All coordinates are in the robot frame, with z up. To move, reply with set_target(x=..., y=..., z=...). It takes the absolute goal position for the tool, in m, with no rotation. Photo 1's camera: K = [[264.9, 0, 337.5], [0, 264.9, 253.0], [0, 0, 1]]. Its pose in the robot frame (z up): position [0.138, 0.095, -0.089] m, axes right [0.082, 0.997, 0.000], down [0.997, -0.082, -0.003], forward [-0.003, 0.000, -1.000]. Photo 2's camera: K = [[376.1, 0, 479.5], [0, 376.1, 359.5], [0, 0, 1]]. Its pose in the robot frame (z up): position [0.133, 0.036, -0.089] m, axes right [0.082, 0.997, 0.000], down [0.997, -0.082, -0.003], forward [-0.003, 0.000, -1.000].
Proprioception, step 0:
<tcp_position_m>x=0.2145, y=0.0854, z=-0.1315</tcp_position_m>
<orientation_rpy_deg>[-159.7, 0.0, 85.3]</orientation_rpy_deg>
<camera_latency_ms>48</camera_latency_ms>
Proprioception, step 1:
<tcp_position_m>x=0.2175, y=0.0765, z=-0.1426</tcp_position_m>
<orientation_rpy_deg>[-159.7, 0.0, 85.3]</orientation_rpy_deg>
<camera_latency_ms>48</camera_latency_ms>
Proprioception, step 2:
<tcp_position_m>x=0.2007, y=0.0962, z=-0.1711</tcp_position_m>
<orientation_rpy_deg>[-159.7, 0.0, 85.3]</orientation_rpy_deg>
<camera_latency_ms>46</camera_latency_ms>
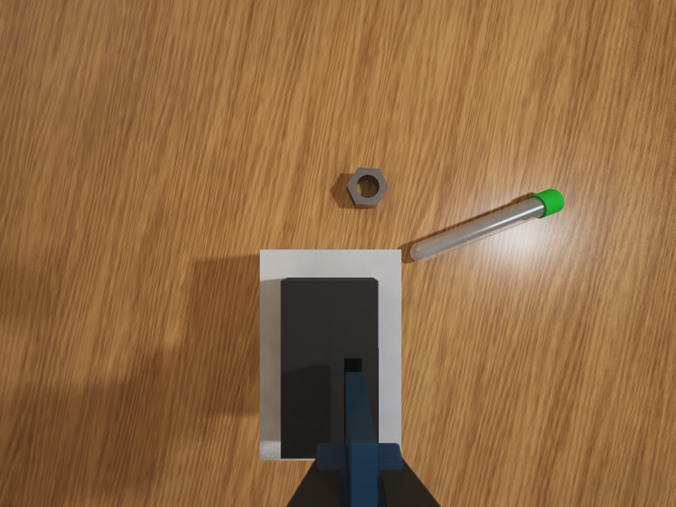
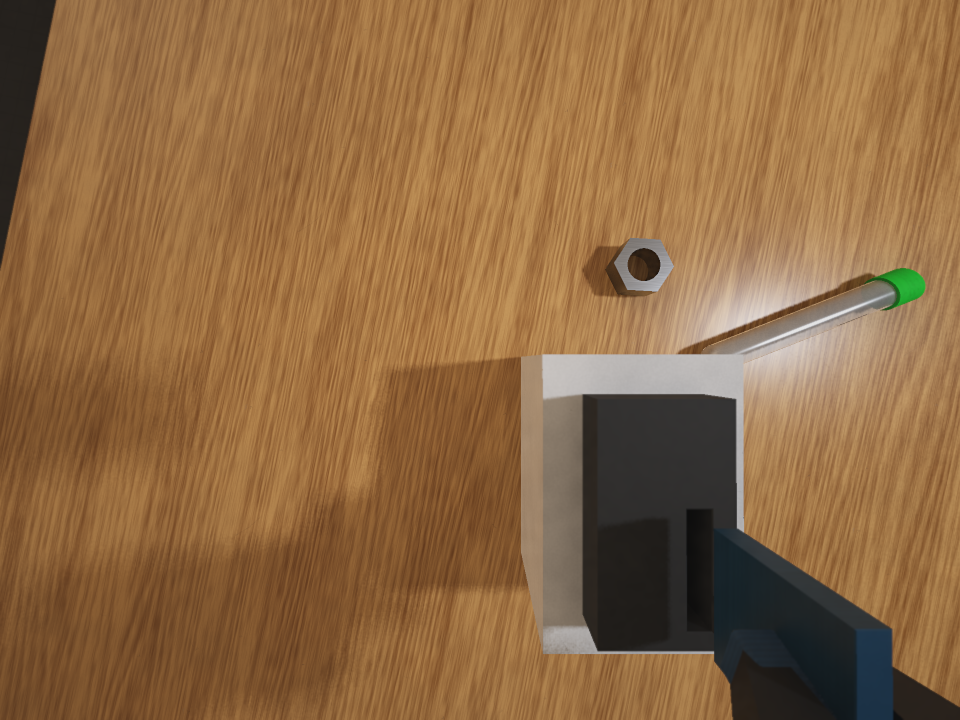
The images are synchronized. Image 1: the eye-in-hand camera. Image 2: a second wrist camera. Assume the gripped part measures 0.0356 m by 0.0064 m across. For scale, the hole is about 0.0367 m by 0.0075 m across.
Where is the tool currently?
x=0.2007, y=0.0962, z=-0.1711
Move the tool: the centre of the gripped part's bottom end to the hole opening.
set_target(x=0.2011, y=0.0963, z=-0.1829)
